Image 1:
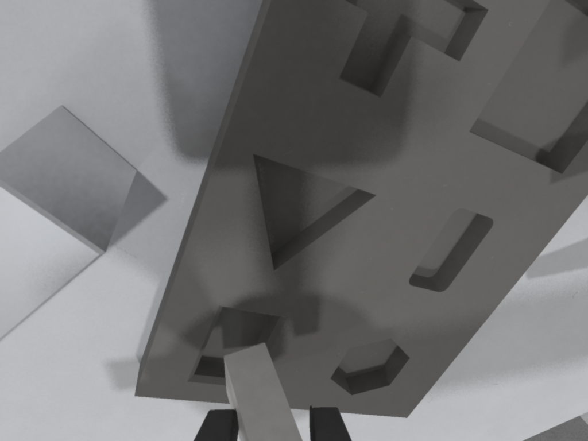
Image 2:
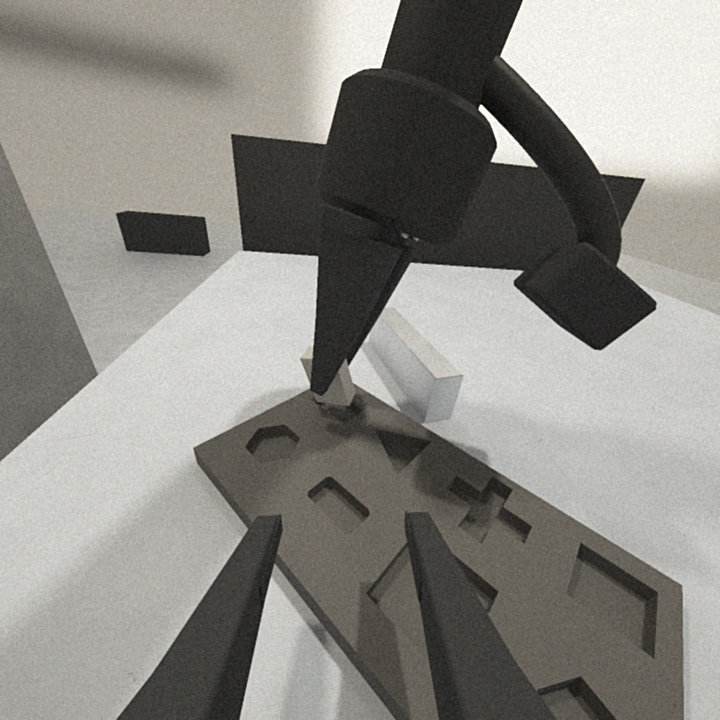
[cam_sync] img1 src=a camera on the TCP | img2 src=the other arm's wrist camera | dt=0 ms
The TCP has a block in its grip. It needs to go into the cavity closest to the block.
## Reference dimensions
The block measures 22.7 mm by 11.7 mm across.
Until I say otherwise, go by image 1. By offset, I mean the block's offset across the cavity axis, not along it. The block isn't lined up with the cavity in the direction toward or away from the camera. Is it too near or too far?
Too far
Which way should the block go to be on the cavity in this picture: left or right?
left
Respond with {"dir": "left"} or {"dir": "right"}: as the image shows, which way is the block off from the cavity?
{"dir": "right"}
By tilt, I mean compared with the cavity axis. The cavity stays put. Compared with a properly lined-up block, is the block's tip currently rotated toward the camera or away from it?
The tip is rotated 13° toward the camera.
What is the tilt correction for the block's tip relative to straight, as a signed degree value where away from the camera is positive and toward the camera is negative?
+13°
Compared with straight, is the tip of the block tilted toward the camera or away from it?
The tip is tilted 13° toward the camera.
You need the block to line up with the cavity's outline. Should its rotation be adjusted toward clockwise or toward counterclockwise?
It should be adjusted toward clockwise.
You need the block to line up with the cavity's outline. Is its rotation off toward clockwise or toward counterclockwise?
It's off toward counterclockwise.
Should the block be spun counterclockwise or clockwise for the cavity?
Clockwise
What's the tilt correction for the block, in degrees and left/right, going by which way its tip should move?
11° right
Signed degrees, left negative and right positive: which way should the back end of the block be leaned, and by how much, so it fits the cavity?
-11°
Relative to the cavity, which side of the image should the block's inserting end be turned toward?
Right
